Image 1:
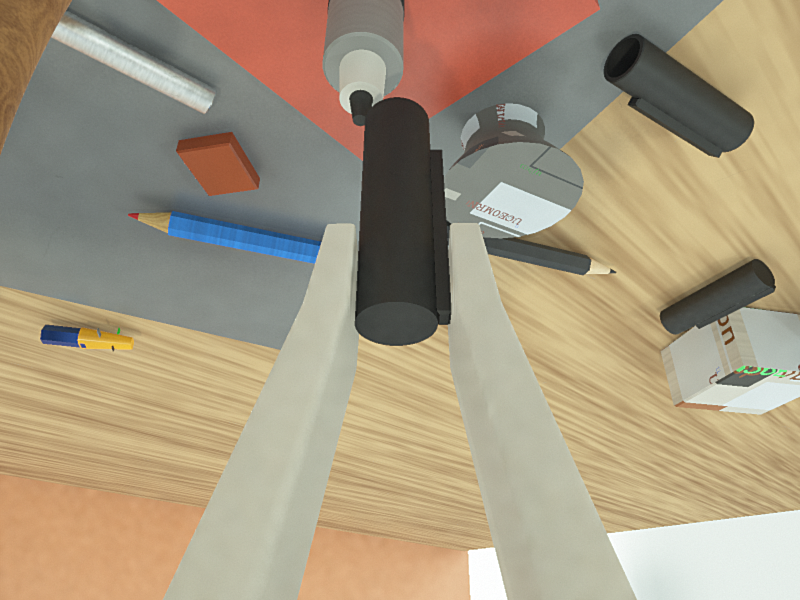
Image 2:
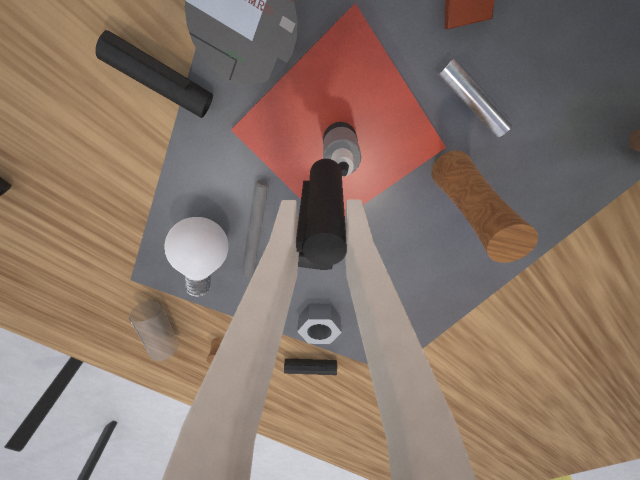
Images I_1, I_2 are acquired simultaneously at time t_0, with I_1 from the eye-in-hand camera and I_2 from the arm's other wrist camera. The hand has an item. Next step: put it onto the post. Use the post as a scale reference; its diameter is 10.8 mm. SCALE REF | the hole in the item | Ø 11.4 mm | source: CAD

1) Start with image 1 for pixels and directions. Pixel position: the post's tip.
[360, 120]

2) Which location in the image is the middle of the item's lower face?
[396, 123]

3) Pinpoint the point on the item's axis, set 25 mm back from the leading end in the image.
[396, 208]

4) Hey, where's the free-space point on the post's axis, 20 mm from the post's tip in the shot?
[355, 191]

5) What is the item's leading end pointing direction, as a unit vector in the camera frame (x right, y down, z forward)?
[0.00, -0.83, 0.56]

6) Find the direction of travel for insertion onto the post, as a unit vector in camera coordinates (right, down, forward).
[0.01, -0.86, 0.51]

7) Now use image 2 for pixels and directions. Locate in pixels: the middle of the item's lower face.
[325, 172]

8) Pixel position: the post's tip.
[343, 173]

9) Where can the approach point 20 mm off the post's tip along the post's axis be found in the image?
[346, 194]

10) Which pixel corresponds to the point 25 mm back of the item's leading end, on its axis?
[325, 204]

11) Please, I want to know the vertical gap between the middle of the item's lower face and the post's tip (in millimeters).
1 mm

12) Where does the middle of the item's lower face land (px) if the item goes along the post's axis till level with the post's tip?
[325, 172]

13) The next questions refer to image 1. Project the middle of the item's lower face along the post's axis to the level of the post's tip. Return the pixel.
[397, 121]

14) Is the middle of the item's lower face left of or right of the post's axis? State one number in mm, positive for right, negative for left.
8

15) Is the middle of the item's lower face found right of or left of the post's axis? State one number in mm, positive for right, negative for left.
8

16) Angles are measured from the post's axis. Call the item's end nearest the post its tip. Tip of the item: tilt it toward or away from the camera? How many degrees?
Toward, 4°

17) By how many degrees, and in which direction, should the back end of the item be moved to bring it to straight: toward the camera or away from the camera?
4°, away from the camera

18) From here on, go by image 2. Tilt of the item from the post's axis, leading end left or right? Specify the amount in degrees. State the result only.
Right, 1 deg

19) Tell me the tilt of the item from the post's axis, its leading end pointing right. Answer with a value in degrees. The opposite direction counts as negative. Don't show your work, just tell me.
1

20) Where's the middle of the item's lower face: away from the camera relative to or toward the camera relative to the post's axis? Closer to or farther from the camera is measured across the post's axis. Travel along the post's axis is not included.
Toward

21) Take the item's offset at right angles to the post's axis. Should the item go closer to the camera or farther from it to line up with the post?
Farther
